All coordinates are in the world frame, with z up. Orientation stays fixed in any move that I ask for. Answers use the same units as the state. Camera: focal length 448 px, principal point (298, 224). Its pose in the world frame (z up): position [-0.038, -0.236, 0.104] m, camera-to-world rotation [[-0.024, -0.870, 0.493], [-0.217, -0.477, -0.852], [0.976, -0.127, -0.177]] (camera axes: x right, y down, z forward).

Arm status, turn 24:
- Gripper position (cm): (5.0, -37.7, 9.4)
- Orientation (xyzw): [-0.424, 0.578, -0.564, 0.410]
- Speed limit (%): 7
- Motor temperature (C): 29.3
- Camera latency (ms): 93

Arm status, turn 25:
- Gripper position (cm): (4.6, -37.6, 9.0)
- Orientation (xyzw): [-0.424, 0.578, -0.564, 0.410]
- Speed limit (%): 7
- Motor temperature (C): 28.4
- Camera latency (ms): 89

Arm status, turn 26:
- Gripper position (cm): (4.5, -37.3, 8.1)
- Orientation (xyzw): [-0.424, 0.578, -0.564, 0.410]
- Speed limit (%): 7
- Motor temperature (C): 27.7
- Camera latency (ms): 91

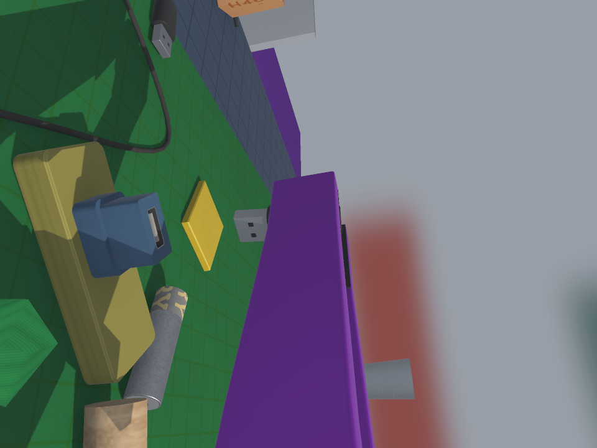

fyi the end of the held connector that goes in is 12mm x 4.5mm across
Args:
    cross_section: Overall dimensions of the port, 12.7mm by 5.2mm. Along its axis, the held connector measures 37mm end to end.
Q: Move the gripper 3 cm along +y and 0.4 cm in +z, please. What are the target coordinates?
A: (4.5, -34.3, 8.5)
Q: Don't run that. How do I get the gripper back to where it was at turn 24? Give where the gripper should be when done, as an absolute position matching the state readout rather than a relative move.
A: (5.0, -37.7, 9.4)
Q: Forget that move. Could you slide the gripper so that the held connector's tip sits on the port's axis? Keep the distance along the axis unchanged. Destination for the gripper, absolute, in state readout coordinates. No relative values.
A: (3.7, -35.4, 8.1)
